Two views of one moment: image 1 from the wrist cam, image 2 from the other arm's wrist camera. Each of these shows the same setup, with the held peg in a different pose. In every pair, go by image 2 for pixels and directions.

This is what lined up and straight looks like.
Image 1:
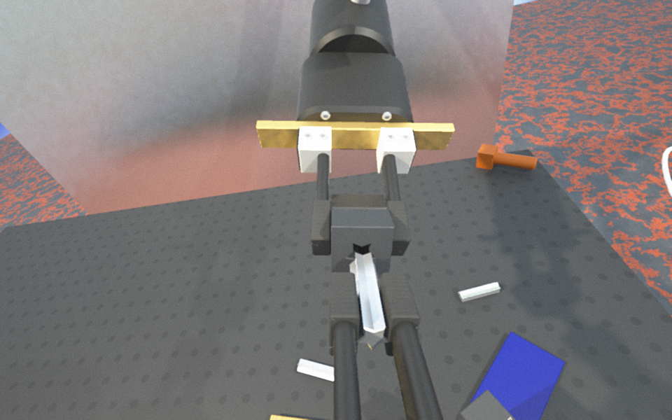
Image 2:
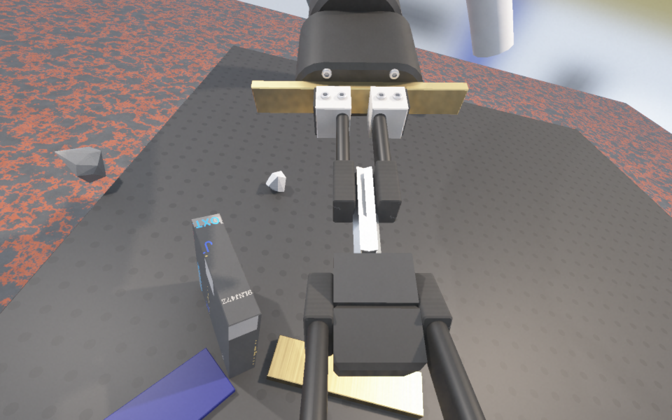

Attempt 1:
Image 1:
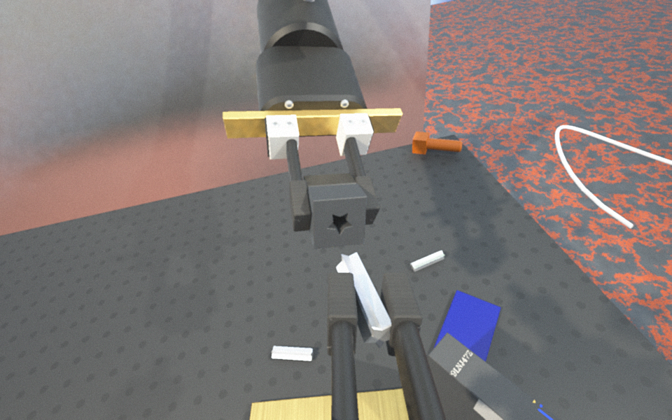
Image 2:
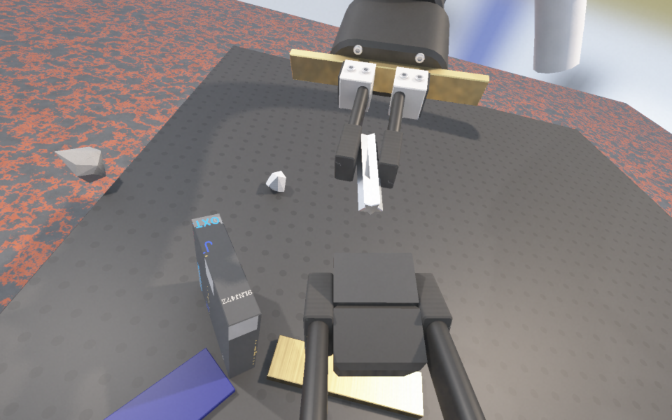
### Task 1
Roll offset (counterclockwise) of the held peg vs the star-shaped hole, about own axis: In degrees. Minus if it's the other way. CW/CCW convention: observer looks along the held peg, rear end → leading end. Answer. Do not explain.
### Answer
0

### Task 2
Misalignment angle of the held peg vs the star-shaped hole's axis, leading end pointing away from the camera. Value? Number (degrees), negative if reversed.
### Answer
1

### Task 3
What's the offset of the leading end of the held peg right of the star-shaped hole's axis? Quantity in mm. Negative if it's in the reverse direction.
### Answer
2

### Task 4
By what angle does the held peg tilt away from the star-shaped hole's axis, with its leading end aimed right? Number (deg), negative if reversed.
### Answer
0
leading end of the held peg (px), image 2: [371, 209]
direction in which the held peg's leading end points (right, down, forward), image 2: [0.00, 0.86, -0.51]
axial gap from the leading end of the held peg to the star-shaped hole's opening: 27 mm

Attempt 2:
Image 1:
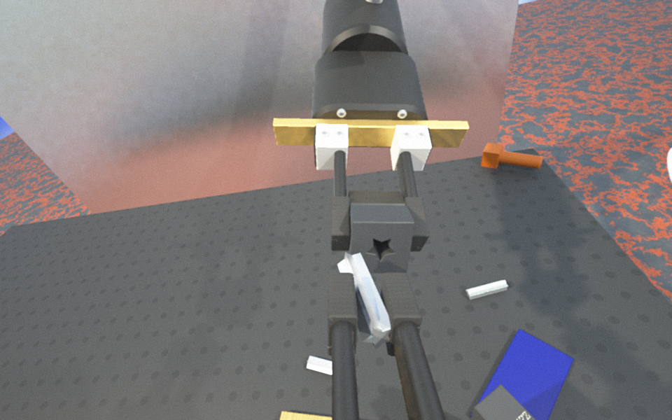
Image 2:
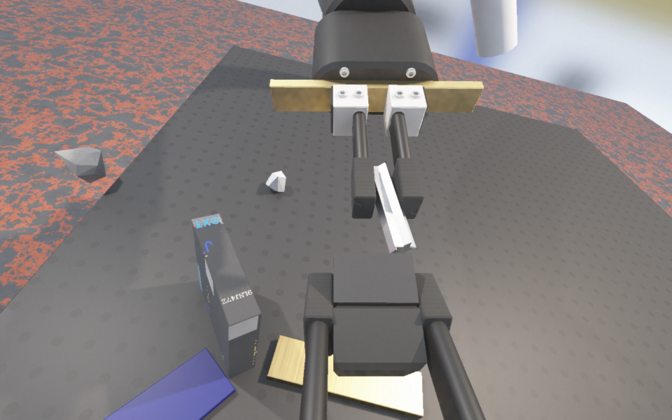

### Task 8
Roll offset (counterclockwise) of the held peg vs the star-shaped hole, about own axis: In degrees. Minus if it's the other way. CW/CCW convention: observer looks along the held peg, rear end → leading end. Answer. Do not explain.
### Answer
-10

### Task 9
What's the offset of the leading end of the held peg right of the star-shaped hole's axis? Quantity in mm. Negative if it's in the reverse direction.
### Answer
14

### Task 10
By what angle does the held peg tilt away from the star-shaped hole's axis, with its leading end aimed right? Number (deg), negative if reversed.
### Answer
10
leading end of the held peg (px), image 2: [403, 249]
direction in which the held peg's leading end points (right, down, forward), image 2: [0.18, 0.83, -0.52]
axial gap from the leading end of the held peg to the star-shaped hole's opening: 8 mm

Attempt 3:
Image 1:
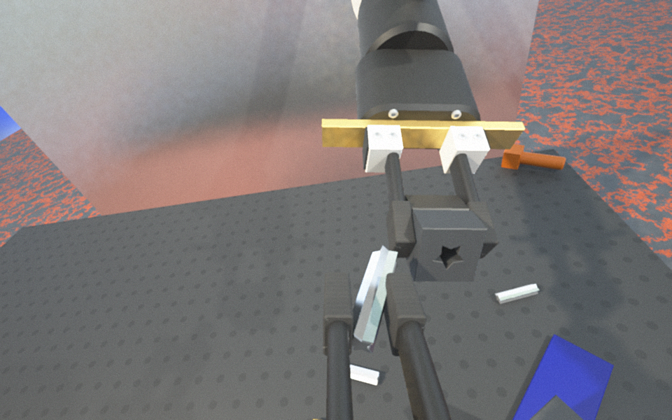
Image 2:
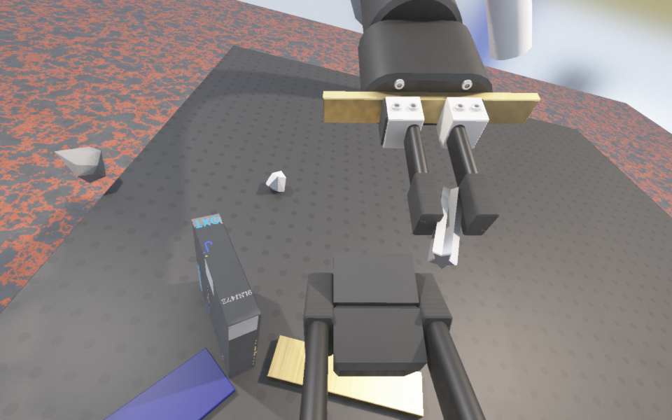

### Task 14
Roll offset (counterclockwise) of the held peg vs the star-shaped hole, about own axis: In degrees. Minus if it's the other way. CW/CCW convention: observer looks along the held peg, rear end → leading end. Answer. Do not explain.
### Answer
-17

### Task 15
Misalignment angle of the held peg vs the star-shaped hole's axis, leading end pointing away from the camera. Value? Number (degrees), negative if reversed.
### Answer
-19

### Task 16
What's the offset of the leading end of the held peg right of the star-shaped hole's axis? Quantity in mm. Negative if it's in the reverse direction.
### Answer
27

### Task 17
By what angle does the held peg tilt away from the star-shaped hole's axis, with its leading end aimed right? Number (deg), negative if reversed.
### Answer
-16
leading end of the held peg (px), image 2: [441, 261]
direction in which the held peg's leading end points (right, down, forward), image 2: [-0.33, 0.65, -0.68]
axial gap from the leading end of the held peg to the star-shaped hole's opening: 2 mm
